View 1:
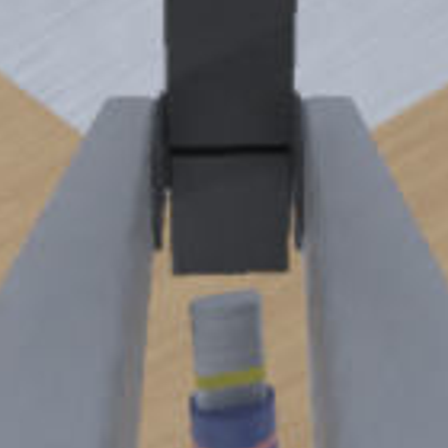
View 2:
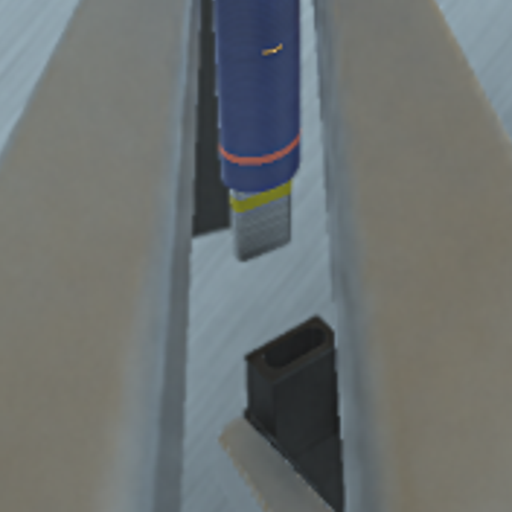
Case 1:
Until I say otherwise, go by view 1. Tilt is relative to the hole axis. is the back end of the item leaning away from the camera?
no
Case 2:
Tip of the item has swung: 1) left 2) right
1
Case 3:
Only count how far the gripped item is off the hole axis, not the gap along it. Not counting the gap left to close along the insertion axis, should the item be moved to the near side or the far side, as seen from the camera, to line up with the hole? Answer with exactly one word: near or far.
near
